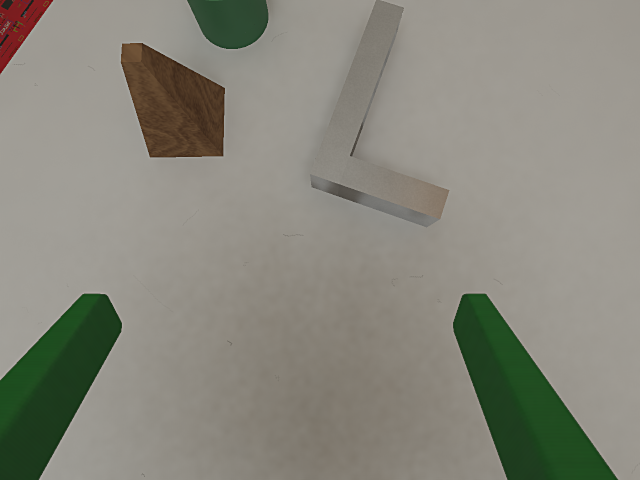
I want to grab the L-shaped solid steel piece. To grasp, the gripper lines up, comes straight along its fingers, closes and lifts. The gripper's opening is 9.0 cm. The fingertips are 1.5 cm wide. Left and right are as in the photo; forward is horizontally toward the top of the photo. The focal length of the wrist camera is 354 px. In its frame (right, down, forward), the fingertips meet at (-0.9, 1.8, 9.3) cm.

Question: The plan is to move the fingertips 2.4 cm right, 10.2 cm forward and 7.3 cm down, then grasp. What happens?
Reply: It swings in the fingers, since they grip too far from its center of mass.
